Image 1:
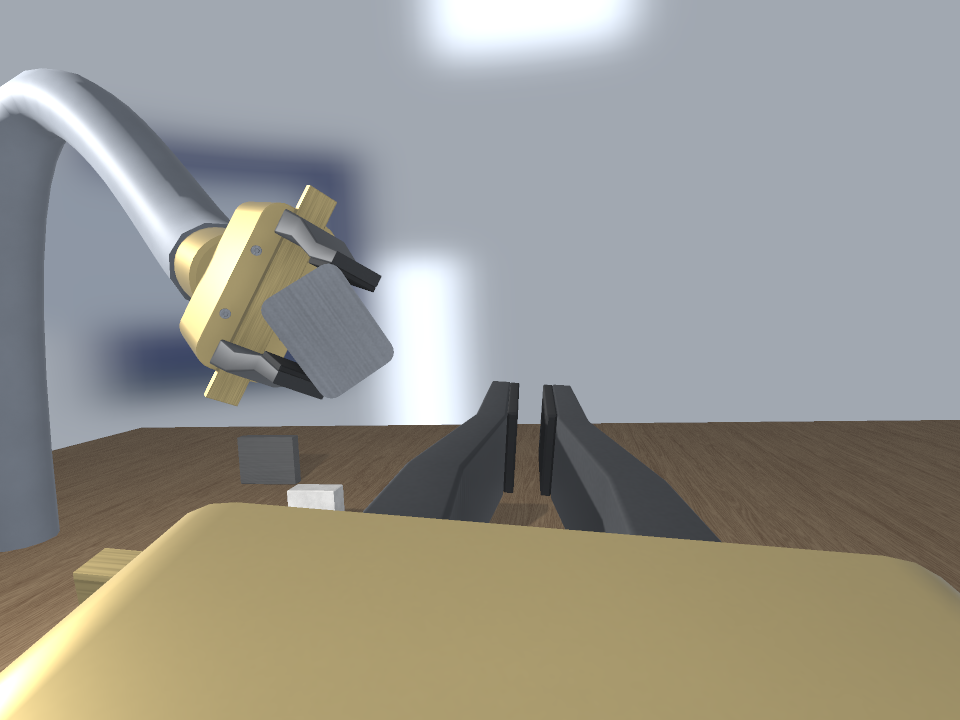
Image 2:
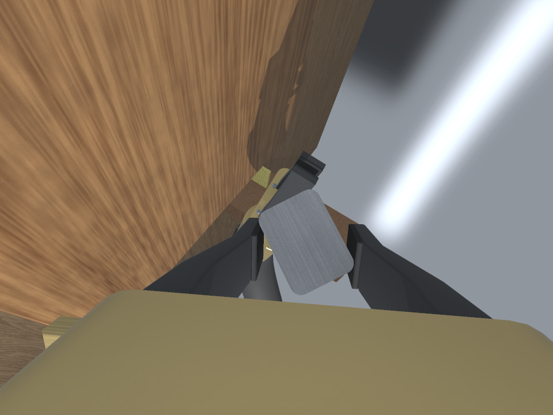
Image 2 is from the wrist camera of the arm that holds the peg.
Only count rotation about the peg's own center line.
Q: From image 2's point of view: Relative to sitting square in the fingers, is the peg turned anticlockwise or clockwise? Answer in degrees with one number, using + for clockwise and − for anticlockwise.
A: -30.3
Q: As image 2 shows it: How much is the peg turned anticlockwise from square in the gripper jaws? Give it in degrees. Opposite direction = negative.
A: 30.3
